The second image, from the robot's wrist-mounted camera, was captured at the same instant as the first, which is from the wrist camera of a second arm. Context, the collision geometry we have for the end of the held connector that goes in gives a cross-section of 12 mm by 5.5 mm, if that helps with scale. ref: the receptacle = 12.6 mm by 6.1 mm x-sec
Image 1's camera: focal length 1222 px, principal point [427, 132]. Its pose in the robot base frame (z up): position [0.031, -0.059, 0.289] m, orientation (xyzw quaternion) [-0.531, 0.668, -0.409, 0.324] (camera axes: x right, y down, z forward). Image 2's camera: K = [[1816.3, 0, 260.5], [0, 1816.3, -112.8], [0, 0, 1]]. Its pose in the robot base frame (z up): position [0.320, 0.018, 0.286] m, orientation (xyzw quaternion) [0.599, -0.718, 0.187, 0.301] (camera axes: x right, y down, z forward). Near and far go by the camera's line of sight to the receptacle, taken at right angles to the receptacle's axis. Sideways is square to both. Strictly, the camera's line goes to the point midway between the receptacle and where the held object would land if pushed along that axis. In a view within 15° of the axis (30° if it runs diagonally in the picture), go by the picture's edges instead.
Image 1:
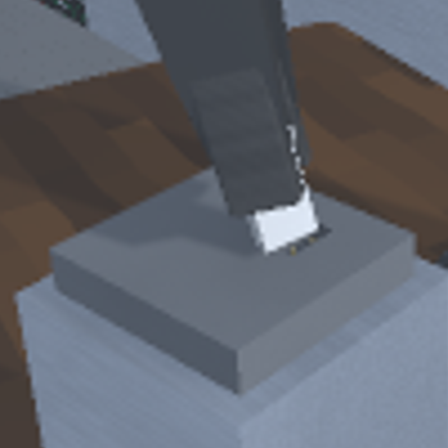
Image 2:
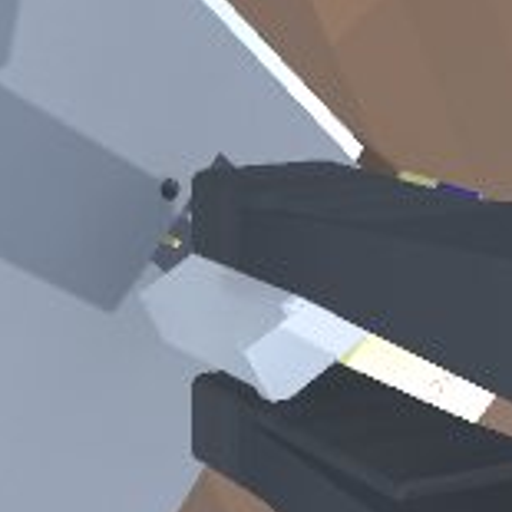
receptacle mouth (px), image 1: [302, 238]
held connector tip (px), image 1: [287, 238]
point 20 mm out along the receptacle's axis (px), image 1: [298, 154]
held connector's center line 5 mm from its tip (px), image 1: [281, 216]
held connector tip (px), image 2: [199, 279]
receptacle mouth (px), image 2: [203, 221]
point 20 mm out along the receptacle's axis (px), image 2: [343, 272]
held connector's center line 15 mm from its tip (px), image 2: [273, 312]
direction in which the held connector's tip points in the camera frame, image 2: [-0.47, 0.00, 0.88]
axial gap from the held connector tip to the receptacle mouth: 3 mm
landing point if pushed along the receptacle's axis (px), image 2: [179, 272]
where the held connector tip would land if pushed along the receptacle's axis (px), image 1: [288, 250]

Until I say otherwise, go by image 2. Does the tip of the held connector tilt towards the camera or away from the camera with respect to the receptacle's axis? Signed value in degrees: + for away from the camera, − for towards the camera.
+14

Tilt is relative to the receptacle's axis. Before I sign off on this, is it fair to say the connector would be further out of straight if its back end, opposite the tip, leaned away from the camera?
No

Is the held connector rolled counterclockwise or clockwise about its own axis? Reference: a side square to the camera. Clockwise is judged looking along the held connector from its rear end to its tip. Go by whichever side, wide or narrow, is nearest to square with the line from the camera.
clockwise

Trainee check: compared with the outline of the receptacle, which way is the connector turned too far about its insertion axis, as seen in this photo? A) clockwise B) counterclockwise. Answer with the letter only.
A

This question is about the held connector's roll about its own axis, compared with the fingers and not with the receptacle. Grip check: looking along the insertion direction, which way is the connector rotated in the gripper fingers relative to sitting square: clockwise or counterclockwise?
Counterclockwise

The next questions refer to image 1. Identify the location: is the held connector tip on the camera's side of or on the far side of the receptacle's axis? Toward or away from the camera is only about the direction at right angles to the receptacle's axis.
camera's side

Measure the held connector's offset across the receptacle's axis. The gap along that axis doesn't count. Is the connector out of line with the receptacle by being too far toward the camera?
Yes

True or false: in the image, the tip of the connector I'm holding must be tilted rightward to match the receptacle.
False
